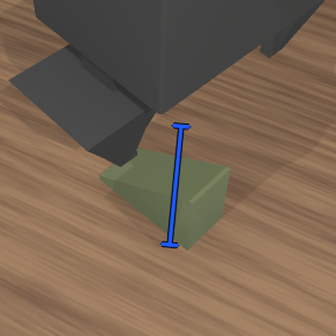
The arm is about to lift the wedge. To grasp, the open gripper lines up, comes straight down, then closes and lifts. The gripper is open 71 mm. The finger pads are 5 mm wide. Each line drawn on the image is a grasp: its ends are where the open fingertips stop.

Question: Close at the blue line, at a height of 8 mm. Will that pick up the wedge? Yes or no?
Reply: Yes
